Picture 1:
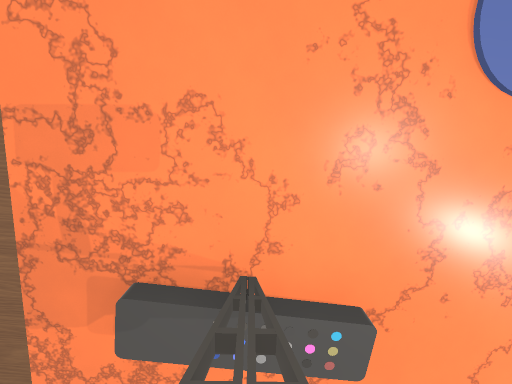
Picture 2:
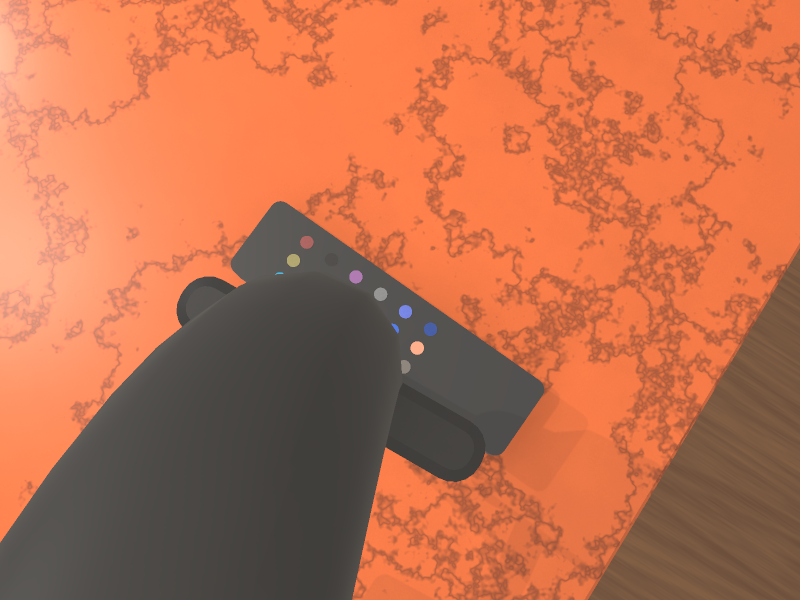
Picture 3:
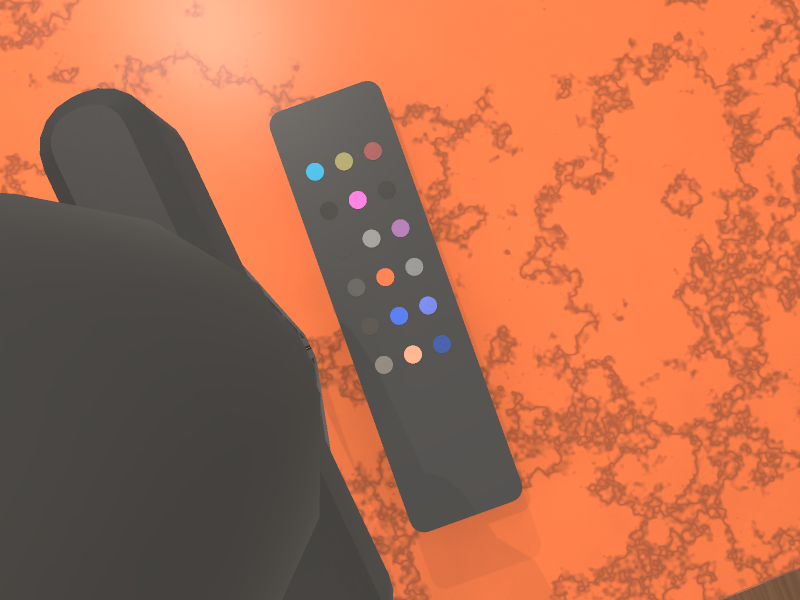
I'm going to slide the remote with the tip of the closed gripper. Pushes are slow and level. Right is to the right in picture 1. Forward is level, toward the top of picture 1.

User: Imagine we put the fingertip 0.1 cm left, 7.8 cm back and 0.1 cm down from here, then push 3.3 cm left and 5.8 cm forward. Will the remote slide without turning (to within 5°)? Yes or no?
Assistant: No
